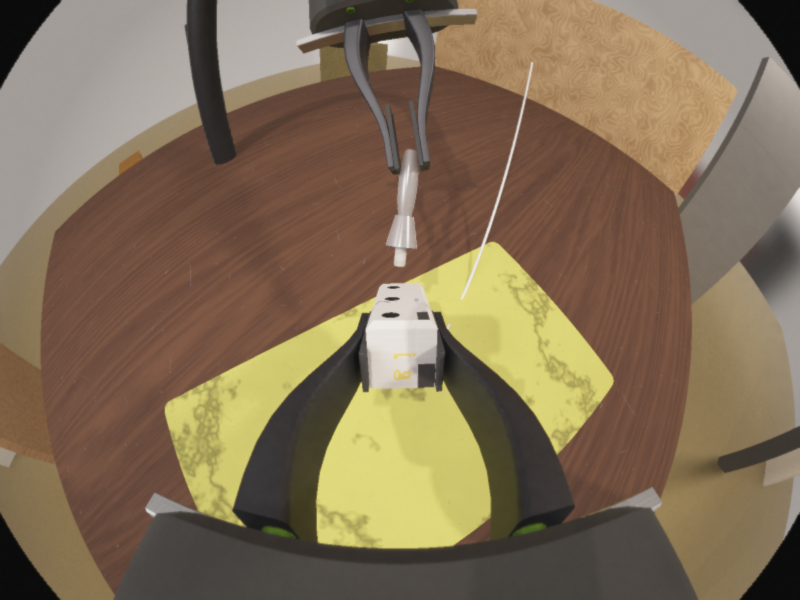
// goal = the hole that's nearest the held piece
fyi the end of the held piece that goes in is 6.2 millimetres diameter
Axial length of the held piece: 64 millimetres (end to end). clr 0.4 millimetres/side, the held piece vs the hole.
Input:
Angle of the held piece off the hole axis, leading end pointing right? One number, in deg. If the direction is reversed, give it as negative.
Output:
-7
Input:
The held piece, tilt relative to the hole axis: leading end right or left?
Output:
left
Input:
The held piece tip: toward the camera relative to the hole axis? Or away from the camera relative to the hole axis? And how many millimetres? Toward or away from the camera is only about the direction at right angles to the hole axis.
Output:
Unclear from this view: somewhere between 0.0 mm and 10.0 mm away. A closer look or another angle would help.
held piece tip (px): [399, 265]
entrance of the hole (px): [393, 287]
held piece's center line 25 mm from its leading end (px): [404, 220]
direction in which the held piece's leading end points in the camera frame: [-0.10, 0.97, 0.23]
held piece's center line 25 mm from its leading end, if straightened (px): [398, 220]
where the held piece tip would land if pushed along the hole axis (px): [399, 284]
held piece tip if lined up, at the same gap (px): [393, 267]
